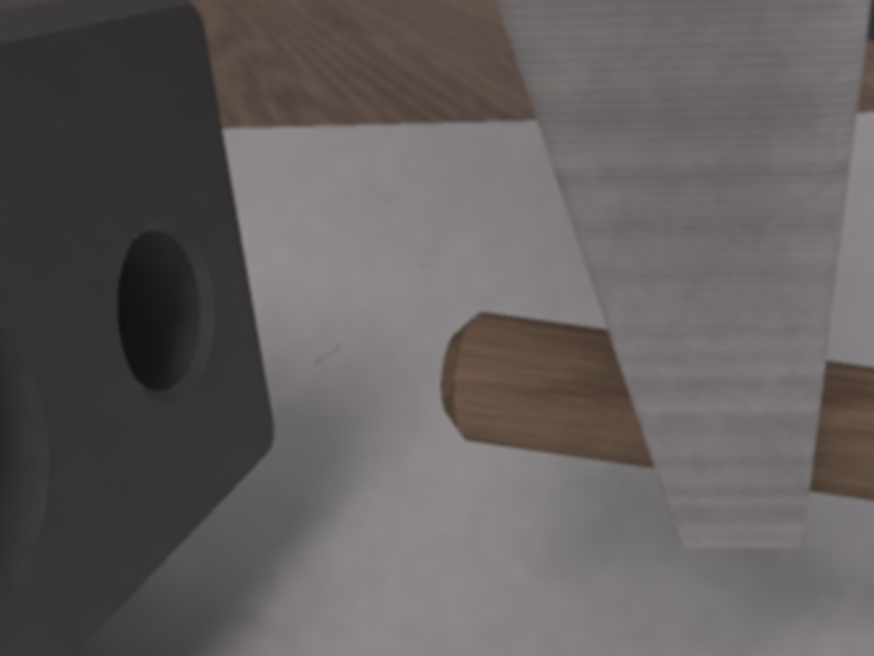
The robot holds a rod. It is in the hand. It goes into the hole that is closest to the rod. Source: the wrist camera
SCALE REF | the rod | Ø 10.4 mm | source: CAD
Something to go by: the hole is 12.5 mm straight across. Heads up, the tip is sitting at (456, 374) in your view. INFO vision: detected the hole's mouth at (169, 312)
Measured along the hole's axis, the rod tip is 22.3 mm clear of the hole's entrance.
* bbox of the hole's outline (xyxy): [123, 231, 209, 391]
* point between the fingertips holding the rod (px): (749, 494)
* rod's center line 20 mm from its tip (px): (700, 409)
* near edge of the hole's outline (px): (123, 307)
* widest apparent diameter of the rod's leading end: 87 px
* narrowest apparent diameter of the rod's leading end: 29 px
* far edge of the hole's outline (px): (209, 316)
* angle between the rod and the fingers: 98 degrees
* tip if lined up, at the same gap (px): (450, 334)
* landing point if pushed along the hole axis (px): (182, 352)
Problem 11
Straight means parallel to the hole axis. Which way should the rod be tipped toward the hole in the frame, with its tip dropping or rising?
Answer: dropping
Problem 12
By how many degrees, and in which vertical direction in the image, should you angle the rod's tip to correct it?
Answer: 4° down
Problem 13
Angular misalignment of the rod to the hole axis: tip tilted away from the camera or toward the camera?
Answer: away
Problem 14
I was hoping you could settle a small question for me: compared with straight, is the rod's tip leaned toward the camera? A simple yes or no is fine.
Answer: No
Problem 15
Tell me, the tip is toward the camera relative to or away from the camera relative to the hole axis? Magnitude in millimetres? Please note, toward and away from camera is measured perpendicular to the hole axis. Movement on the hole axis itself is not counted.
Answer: 2.0 mm away
